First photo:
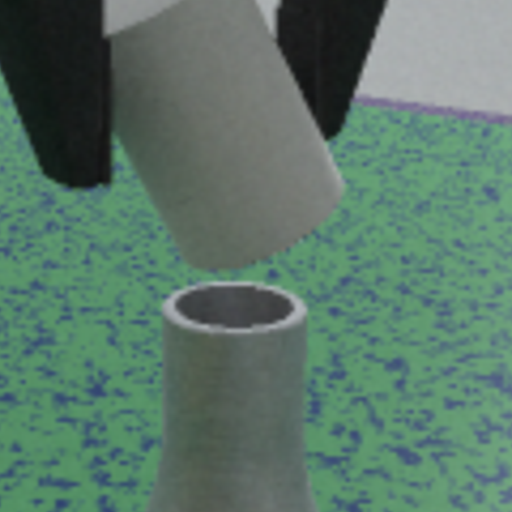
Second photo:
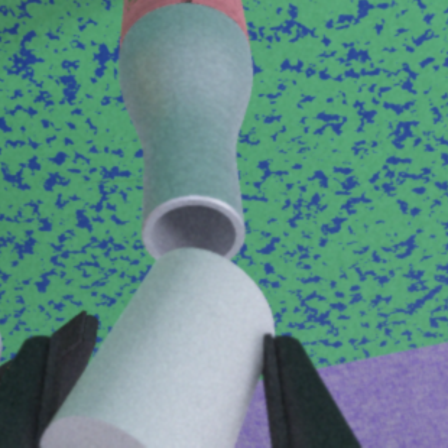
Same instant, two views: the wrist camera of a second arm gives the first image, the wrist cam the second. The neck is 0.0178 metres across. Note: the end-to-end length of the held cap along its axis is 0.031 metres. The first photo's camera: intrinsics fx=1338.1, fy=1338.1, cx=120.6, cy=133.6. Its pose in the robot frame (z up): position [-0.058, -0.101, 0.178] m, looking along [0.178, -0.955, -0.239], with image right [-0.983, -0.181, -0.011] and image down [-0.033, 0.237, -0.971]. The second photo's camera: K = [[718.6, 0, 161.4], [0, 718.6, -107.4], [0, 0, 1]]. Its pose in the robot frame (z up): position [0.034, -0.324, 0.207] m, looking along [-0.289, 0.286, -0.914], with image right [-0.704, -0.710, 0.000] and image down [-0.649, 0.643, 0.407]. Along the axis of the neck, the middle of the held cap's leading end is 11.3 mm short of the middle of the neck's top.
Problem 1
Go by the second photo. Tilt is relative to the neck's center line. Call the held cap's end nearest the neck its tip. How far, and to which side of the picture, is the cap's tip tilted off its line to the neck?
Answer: 24° to the right
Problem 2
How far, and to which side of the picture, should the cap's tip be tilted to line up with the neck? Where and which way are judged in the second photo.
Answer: 24° to the left
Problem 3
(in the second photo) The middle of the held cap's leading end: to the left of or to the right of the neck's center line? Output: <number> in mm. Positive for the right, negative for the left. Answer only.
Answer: 1.9
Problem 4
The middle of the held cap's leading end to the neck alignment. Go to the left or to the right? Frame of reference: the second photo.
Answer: Left
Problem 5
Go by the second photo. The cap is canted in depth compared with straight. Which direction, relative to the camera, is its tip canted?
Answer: Away from the camera
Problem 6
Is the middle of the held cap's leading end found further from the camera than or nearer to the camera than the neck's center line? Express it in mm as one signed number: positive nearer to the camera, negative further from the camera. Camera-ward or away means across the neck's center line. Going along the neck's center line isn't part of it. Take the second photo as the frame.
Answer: -2.6
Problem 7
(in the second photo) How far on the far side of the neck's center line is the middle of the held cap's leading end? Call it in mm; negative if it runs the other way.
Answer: 2.6
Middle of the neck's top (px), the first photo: [234, 305]
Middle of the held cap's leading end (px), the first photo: [261, 219]
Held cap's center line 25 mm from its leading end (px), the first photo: [170, 40]
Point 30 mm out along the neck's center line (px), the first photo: [236, 64]
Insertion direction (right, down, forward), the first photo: [0.01, 0.97, 0.24]
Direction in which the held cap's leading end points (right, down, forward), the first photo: [0.45, 0.84, 0.31]
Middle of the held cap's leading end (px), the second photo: [209, 308]
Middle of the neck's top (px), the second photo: [193, 236]
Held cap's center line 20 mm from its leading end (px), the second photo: [154, 416]
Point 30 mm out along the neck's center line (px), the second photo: [202, 426]
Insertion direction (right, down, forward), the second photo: [0.00, -0.41, 0.91]
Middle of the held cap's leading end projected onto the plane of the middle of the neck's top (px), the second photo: [205, 246]
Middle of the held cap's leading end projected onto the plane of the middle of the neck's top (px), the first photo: [260, 308]
